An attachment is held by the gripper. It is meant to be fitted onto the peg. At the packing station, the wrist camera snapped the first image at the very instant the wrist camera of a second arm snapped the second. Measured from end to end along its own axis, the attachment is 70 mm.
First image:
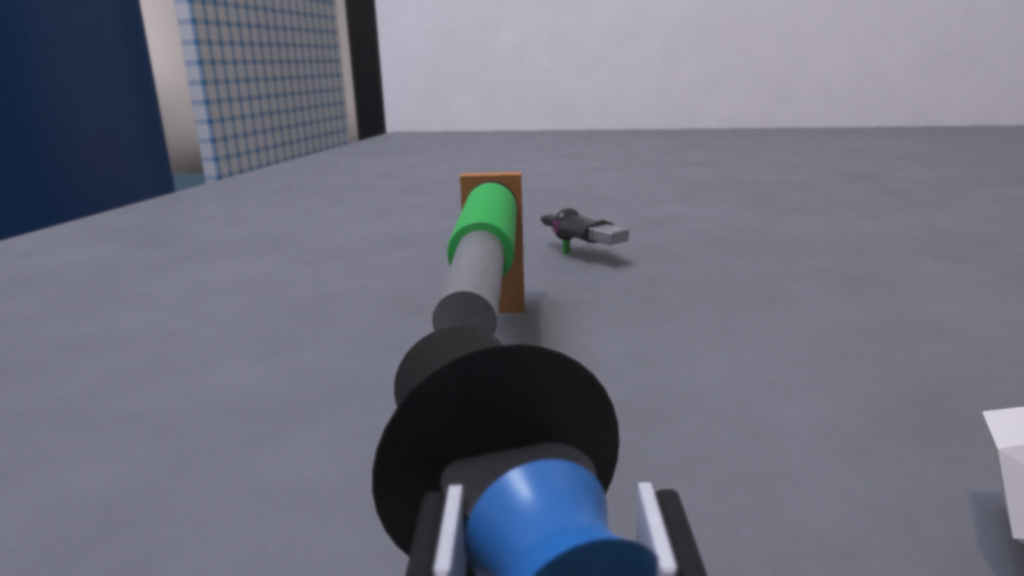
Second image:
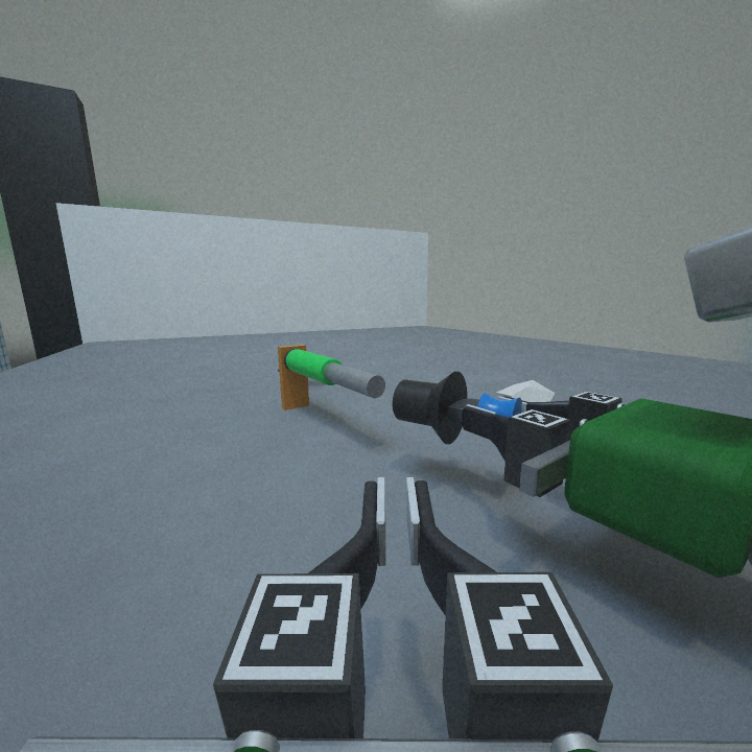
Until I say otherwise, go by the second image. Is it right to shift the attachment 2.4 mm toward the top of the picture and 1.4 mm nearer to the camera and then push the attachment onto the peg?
Not yet. Swing the attachment's back end 9 degrees toward the bottom of the picture and 17 degrees nearer to the camera, pivoting on its leading end. Then make that move, and push it straight on.
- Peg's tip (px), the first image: (464, 321)
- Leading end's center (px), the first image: (455, 383)
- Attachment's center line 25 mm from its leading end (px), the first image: (487, 439)
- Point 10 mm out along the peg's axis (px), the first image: (460, 337)
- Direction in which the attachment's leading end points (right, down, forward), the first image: [-0.31, -0.27, 0.91]
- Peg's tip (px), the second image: (376, 386)
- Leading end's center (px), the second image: (403, 399)
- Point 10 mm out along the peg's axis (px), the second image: (384, 389)
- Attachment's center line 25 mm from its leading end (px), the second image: (439, 405)
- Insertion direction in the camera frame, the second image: [-0.58, -0.17, 0.80]
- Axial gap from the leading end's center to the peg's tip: 28.9 mm
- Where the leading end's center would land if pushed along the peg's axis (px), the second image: (376, 390)
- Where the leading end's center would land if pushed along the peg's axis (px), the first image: (466, 331)
